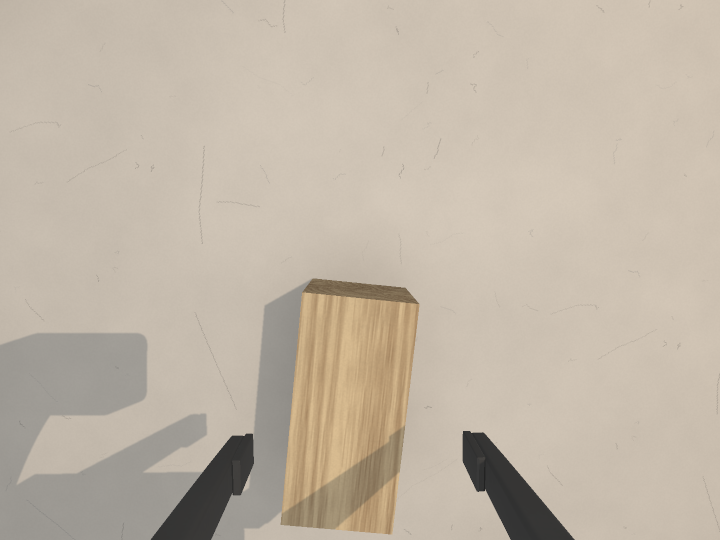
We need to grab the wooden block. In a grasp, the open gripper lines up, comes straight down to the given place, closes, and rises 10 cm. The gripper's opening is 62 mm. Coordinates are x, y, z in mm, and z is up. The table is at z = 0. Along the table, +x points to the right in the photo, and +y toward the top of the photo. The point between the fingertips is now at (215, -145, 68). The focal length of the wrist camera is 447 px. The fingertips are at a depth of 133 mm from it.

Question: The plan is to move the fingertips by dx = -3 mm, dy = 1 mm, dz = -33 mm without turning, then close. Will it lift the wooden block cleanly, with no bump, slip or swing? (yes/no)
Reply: yes
